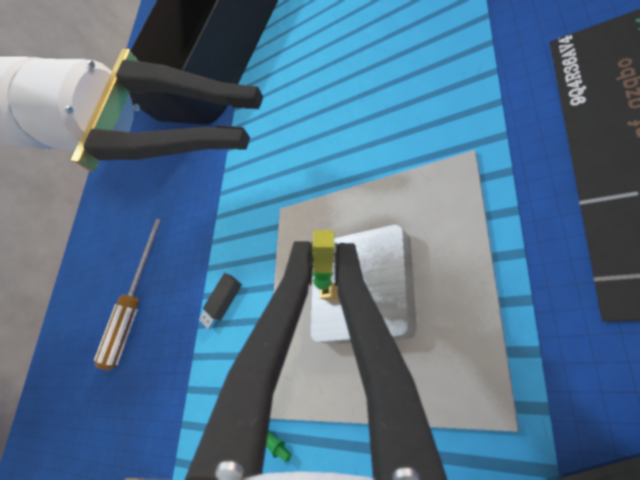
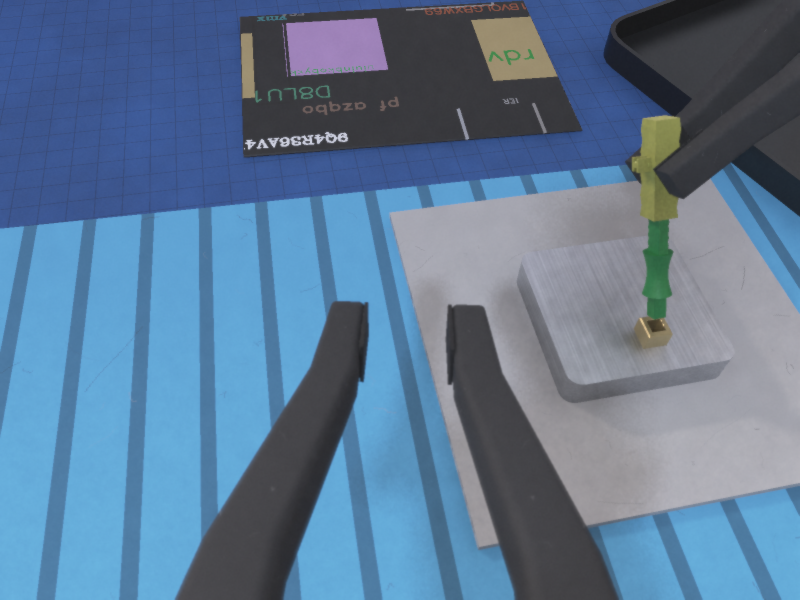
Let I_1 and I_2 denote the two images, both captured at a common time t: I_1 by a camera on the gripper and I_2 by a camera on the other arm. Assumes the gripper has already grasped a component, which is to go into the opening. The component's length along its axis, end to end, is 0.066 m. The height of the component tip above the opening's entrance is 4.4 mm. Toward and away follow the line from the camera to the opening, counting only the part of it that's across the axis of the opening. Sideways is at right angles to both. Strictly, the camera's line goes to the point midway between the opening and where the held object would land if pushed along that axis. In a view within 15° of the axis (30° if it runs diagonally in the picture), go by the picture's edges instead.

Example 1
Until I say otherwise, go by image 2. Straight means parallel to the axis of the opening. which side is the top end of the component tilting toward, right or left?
left
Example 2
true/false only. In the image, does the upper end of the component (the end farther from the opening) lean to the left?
true
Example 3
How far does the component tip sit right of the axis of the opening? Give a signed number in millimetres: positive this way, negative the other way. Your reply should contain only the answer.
-1.3
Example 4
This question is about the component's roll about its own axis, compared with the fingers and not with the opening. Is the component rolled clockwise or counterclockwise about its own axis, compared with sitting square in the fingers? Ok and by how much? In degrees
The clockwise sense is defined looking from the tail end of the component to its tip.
0 degrees
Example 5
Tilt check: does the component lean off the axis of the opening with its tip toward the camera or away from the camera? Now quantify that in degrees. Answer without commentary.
25 degrees toward
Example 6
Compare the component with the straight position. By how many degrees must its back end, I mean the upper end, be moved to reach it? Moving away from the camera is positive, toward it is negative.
-25°
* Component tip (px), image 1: [322, 286]
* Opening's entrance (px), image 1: [325, 290]
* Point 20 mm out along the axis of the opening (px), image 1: [305, 280]
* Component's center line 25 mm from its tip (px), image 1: [322, 271]
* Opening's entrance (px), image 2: [656, 325]
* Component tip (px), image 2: [656, 316]
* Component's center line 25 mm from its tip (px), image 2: [658, 245]
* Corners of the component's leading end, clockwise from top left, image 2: [647, 315], [659, 313], [666, 317], [653, 319]
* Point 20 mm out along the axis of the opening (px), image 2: [675, 289]
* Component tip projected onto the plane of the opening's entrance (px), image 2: [652, 323]
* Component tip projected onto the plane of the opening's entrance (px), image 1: [326, 288]
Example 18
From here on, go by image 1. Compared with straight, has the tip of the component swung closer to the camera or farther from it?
farther
